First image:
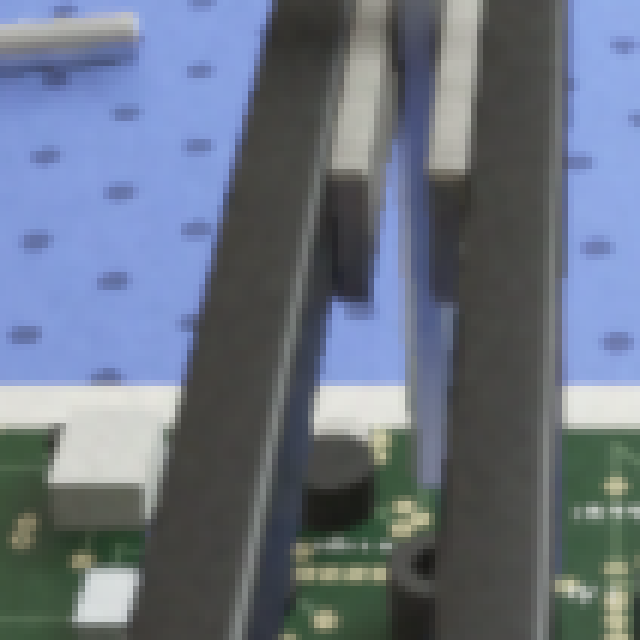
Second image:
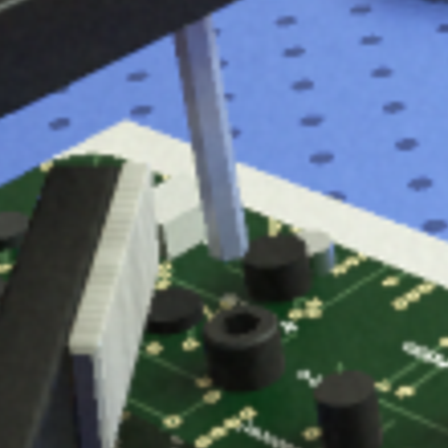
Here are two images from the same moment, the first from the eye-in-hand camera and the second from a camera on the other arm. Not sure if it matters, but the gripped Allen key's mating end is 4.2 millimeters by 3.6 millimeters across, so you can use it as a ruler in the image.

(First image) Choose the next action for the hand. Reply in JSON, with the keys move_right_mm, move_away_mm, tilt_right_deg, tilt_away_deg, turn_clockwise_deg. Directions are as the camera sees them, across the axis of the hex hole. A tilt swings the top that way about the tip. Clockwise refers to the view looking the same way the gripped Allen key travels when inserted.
{"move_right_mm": -0.1, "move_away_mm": -0.2, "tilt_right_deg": 0, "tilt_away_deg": 0, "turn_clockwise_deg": 0}
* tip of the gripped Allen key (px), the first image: (435, 474)
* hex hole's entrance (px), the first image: (437, 563)
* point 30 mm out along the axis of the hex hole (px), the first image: (425, 250)
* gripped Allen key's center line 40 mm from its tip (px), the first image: (418, 27)
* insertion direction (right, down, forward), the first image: [0.00, 0.87, 0.49]
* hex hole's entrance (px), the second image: (239, 324)
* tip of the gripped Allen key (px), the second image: (229, 253)
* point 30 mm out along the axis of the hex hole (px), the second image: (197, 71)
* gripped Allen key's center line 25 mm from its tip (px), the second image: (194, 36)
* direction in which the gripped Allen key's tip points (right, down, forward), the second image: [0.08, 0.87, 0.49]
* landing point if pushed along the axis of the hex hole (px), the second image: (241, 323)
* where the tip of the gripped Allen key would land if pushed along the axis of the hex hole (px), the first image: (438, 561)

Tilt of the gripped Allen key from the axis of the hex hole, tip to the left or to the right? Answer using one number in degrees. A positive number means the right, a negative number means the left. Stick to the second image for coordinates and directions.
0
